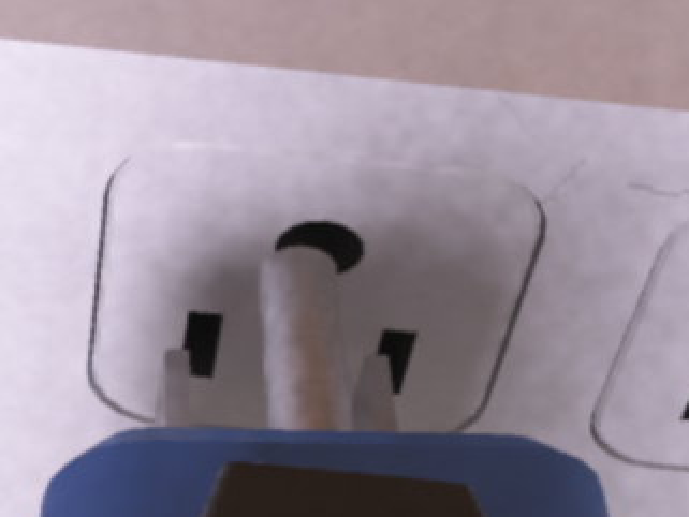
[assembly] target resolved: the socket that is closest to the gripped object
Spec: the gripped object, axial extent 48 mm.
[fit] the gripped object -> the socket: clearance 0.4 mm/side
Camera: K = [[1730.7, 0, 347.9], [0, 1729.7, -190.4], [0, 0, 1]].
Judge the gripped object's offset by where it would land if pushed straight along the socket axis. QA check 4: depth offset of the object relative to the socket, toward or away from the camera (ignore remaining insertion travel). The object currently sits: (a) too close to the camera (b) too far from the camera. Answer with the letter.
a
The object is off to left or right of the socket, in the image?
Left
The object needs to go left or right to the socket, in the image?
Right
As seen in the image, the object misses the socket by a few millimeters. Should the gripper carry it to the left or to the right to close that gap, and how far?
To the right, 2 mm
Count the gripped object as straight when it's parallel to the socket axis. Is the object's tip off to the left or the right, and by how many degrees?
The left, 5°
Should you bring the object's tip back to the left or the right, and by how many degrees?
The right, 5°
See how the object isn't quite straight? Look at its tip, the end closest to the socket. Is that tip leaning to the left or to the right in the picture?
Left
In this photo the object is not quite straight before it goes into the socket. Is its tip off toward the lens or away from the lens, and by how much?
Away from the lens, 2°
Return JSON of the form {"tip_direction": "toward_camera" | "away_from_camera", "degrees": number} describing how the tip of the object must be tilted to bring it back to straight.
{"tip_direction": "toward_camera", "degrees": 2}
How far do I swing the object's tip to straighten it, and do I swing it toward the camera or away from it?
2°, toward the camera
